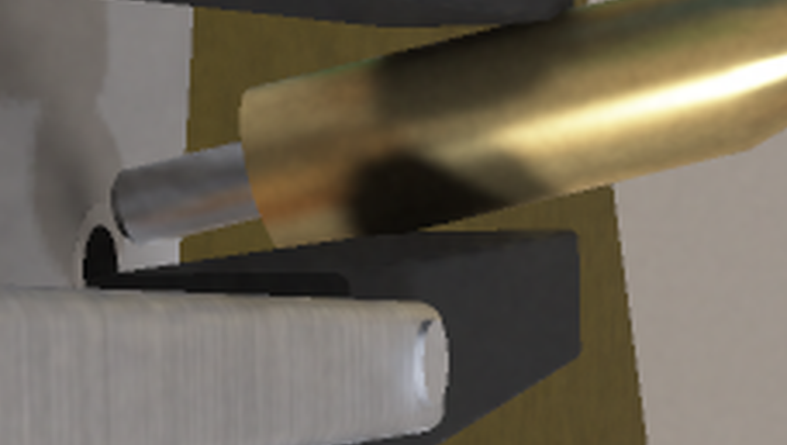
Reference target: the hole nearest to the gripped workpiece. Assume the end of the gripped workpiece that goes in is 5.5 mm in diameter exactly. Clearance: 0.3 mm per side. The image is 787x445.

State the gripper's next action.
Swing the gripped workpiece's back end 13 degrees toward the bottom of the picture and 3 degrees nearer to the camera, pivoting on its tip. Shift the gripped workpiece 0.004 m toward the bottom of the picture. Then guide it straight in.
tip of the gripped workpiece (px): (121, 211)
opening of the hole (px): (100, 268)
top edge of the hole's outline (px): (100, 224)
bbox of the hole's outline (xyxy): [82, 224, 117, 312]
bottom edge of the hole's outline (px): (100, 312)
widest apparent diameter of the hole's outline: 88 px
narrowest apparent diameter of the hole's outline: 35 px
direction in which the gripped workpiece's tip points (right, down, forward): [-0.97, 0.23, 0.04]
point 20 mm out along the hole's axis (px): (381, 264)
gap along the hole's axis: 0.002 m
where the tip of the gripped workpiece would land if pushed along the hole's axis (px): (98, 211)
